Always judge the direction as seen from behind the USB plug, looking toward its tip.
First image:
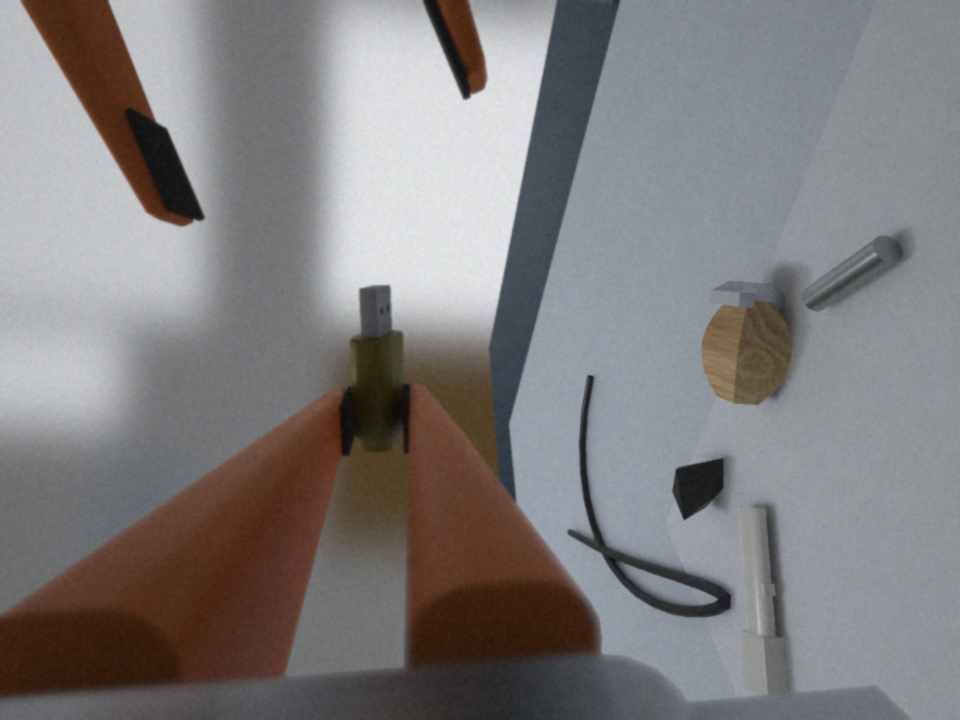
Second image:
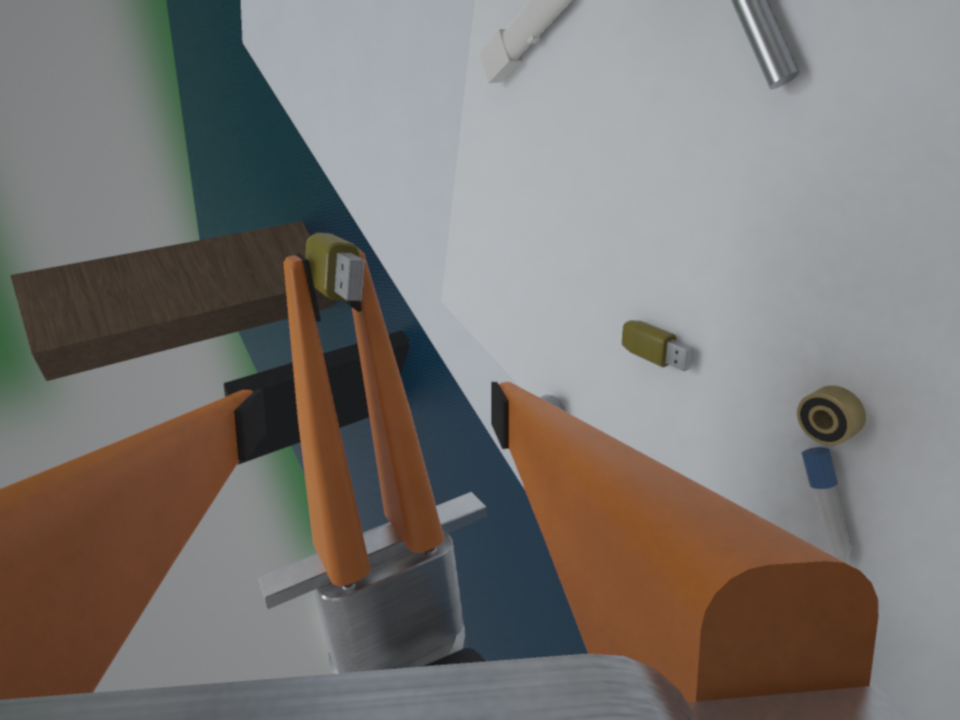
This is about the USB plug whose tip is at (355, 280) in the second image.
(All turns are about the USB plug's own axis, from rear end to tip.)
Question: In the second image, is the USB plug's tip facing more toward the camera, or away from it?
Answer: toward
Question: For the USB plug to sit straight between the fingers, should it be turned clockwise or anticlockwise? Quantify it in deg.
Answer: 15° clockwise
